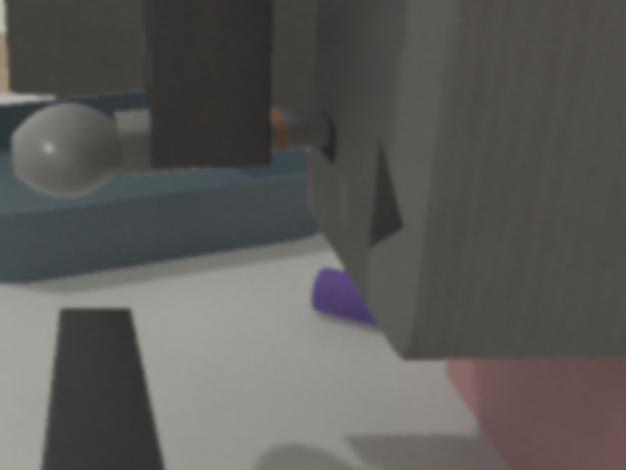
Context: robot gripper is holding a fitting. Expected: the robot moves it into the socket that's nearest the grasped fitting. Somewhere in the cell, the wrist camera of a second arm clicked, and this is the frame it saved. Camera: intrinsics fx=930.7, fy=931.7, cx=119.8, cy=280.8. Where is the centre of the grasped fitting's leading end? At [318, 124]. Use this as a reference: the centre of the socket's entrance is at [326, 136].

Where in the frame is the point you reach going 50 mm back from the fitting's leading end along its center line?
[19, 153]
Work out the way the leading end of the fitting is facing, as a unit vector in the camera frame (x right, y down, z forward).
[1.00, -0.10, 0.02]
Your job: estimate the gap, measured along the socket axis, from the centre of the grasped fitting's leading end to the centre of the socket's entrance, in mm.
2.0 mm
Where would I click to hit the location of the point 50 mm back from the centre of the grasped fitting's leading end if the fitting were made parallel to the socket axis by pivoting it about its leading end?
[18, 130]
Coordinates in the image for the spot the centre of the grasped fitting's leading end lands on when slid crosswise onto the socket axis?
[315, 136]
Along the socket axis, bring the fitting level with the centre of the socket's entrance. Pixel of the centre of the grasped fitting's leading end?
[330, 124]
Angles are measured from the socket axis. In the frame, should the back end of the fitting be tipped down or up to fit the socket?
up
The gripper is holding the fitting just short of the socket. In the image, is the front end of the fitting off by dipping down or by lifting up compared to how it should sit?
up
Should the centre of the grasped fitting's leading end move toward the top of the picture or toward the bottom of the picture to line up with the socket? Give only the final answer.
Down
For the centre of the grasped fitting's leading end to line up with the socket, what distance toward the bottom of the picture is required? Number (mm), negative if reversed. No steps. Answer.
2.0
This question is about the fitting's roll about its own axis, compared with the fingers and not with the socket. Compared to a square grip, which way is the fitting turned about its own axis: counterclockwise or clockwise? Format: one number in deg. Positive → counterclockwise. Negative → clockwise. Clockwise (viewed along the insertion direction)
-12.9
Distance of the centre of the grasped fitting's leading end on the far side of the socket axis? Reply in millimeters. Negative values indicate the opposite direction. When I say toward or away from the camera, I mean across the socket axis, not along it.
-2.9
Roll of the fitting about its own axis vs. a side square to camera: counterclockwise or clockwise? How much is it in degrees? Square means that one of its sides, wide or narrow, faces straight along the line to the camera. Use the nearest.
Clockwise, 12.8°
